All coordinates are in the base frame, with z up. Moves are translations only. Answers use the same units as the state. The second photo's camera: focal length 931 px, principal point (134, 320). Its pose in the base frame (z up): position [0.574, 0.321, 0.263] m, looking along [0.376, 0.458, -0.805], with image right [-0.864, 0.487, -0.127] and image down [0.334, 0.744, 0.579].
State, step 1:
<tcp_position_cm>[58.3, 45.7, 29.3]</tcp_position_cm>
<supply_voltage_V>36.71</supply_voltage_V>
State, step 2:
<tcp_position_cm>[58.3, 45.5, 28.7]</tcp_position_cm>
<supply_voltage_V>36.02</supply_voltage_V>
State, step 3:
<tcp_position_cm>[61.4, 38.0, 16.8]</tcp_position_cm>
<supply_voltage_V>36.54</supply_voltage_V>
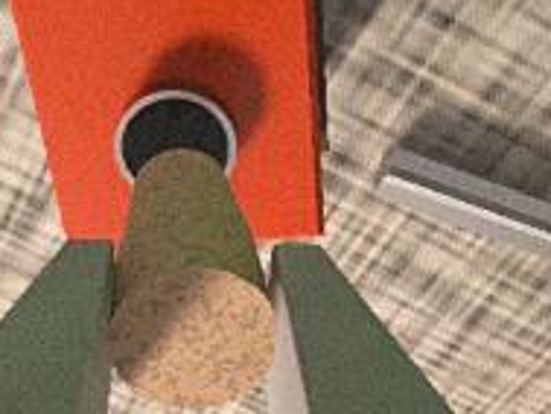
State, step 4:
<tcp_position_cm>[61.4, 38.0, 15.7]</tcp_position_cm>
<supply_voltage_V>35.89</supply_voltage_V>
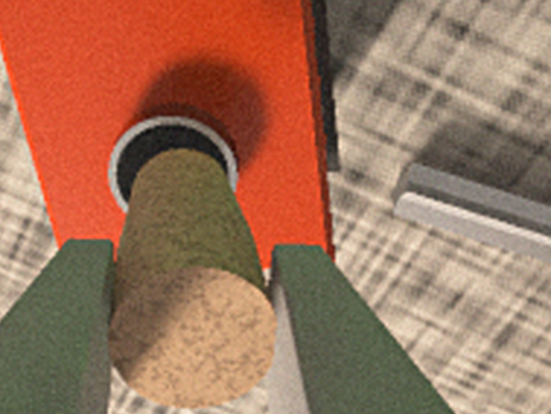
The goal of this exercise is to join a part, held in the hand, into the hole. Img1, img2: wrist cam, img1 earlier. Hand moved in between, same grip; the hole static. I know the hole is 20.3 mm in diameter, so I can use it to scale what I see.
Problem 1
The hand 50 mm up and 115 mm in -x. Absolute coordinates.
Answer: [49.9, 38.0, 20.7]
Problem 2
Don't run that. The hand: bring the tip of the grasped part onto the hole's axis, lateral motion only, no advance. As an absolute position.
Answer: [61.9, 38.3, 15.7]
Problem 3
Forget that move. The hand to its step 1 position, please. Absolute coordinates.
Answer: [58.3, 45.7, 29.3]
